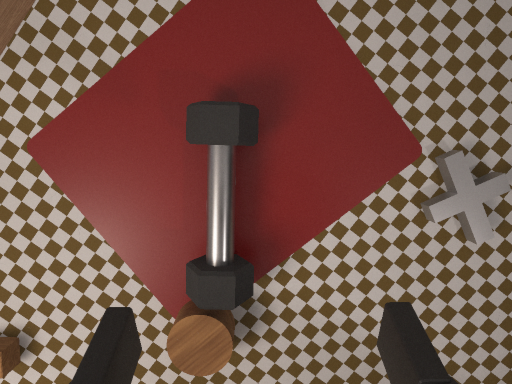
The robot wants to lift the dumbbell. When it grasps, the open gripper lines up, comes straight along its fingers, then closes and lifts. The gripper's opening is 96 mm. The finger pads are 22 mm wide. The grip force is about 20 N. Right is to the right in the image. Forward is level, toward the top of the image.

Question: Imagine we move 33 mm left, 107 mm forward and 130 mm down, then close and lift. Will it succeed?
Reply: No.
